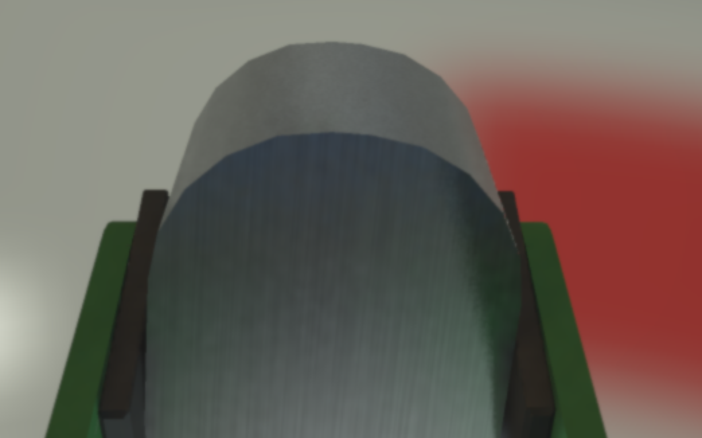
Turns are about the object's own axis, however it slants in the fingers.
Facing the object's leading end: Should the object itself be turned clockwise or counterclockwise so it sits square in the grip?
clockwise
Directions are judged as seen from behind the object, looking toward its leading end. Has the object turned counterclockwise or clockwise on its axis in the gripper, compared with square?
clockwise
